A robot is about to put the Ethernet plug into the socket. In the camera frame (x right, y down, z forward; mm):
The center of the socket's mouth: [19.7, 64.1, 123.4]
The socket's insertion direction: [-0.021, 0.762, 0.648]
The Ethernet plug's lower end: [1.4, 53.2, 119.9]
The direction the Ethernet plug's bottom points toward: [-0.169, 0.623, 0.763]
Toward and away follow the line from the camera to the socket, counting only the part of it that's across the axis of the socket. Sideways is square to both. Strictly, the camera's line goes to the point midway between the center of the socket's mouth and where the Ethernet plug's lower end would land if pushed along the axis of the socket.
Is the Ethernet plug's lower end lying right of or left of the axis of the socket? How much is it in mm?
Left, 19 mm
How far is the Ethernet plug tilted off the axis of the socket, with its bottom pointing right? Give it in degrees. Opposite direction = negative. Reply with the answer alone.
-11
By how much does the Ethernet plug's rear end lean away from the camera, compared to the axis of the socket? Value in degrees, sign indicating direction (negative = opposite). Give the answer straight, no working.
-8
